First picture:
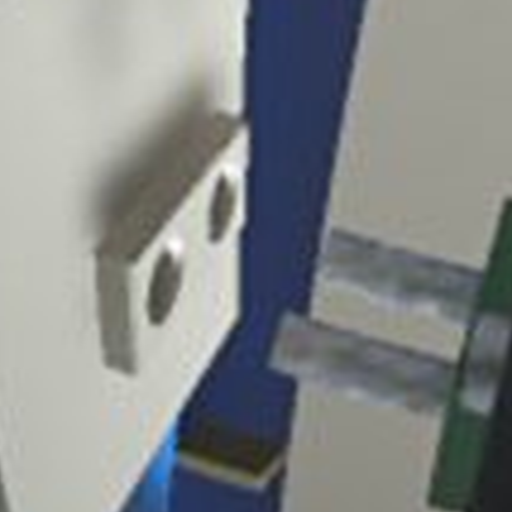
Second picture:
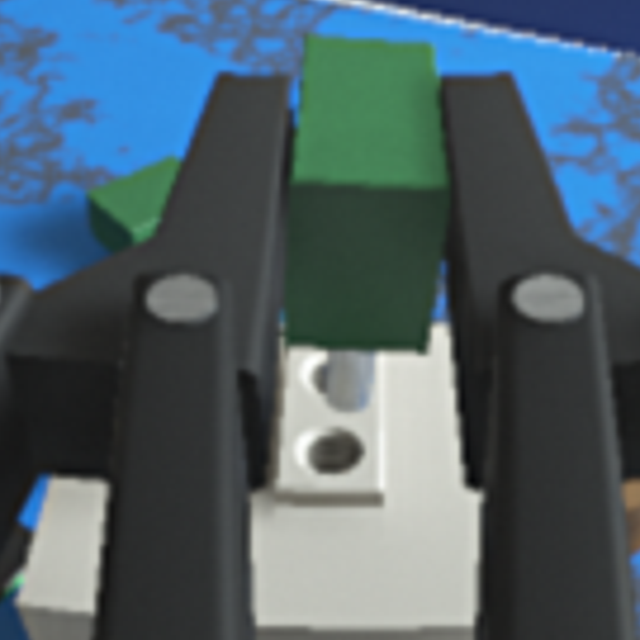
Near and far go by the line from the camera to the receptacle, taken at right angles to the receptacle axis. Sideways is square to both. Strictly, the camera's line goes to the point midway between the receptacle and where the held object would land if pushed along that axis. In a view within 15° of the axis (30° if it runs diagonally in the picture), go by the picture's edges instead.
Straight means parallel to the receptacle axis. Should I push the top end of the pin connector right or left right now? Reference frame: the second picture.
Left
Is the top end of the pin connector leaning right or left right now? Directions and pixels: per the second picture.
Right
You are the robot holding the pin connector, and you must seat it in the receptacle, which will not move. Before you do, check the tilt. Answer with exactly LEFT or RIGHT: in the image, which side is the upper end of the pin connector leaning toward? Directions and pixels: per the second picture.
RIGHT
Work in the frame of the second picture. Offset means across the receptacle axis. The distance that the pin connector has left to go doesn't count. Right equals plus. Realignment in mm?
-1.9 mm
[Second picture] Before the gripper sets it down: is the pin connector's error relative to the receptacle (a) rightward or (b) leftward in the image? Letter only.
a
